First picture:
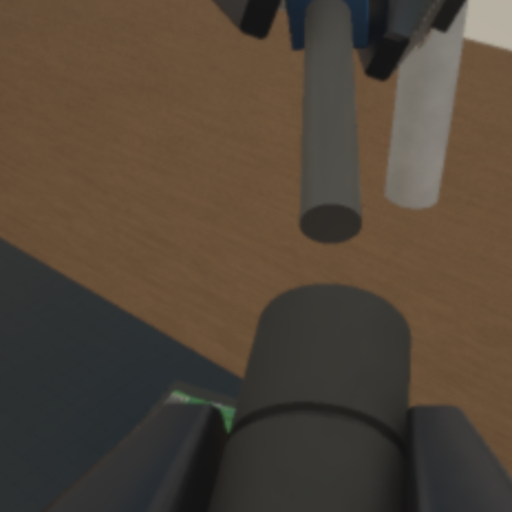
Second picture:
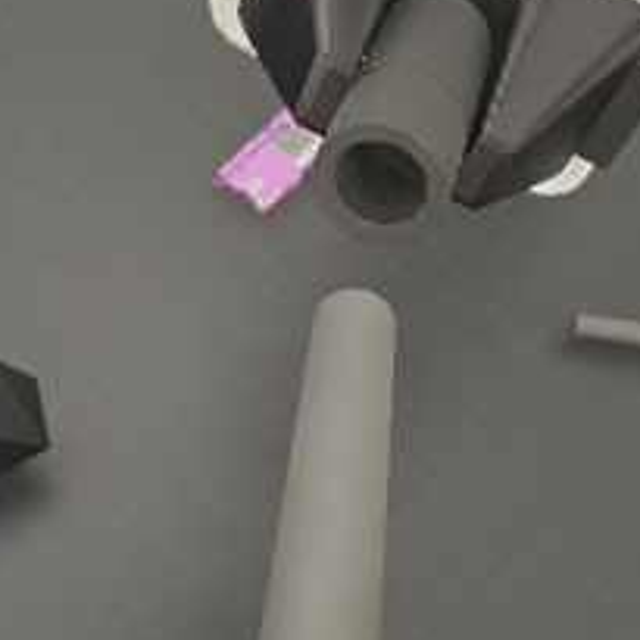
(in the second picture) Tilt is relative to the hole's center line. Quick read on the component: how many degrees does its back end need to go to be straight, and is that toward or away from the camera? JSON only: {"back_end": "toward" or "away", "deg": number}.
{"back_end": "away", "deg": 8}

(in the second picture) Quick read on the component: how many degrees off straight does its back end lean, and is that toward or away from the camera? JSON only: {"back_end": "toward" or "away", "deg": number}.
{"back_end": "toward", "deg": 8}

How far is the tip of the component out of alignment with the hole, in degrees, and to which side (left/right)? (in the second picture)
8 degrees, left

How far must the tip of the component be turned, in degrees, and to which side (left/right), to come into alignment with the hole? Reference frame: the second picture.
8 degrees, right

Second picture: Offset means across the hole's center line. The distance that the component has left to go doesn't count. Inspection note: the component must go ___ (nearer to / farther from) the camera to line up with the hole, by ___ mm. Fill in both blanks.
Nearer to, 3.4 mm

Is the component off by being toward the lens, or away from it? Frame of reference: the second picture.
Away from the lens, 3.4 mm.

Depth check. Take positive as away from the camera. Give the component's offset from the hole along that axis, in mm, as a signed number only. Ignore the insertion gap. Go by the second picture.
+3.4

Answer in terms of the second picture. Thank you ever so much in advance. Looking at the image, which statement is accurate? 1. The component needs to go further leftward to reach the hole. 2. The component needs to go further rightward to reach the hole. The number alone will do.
1

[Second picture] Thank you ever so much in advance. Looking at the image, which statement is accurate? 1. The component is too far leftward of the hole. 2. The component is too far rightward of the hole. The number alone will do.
2
